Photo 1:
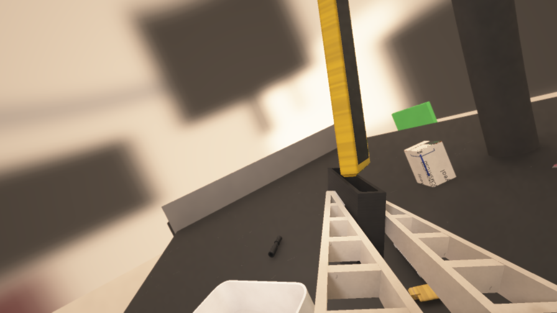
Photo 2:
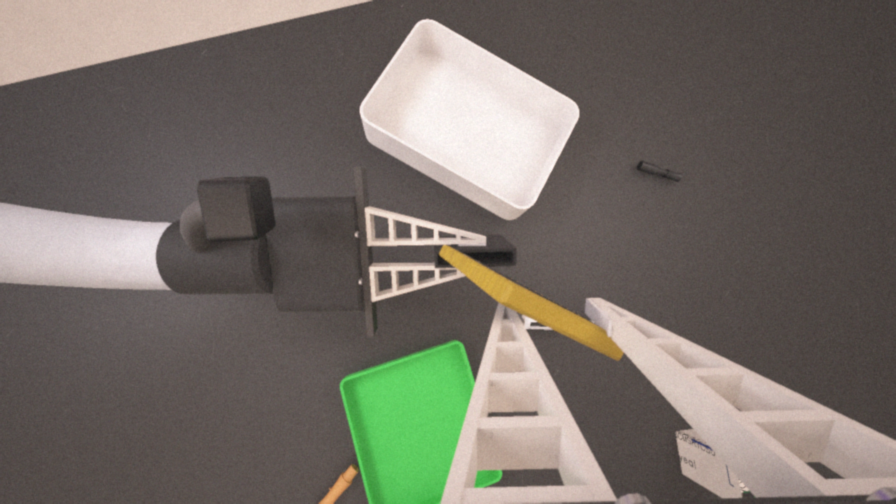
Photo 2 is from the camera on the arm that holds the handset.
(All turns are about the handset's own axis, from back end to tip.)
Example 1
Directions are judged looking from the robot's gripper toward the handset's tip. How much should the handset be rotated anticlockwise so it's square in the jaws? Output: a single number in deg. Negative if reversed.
29

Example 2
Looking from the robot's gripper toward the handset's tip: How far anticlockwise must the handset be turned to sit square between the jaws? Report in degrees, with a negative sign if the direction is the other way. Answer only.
29

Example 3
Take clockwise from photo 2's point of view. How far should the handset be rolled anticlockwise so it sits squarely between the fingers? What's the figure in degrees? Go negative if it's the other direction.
29

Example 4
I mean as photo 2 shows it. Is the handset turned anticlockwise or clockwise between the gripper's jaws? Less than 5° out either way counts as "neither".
Clockwise
